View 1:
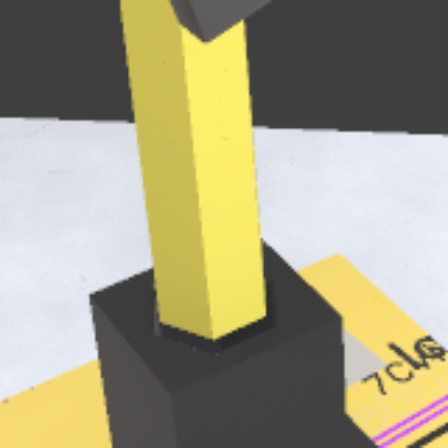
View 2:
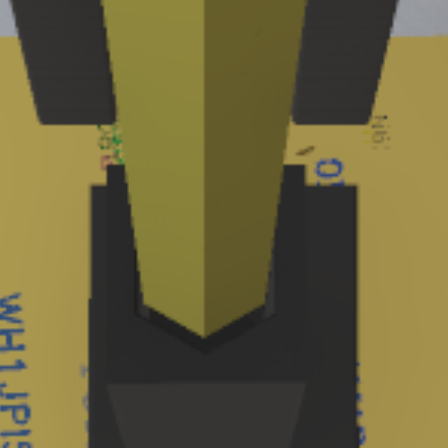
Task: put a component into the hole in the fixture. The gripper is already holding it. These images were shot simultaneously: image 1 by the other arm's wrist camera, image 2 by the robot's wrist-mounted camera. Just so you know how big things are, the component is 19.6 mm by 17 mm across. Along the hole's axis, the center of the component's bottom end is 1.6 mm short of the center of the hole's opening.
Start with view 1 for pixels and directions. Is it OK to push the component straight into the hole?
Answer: Yes. It's lined up and straight, so slide it straight in.
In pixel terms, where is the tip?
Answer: (212, 298)
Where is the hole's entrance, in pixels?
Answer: (212, 305)
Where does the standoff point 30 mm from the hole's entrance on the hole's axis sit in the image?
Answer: (198, 155)
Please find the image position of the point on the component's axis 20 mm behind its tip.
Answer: (202, 200)
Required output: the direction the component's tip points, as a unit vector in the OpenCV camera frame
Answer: [0.10, 0.85, 0.52]
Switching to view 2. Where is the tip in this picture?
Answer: (204, 268)
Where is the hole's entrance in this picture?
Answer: (206, 273)
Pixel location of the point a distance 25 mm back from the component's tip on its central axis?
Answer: (204, 200)
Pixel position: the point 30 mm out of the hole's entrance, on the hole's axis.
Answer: (205, 190)
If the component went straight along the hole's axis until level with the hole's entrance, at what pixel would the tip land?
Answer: (204, 272)
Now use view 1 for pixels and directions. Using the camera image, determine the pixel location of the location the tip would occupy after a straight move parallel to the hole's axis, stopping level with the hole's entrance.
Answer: (213, 306)
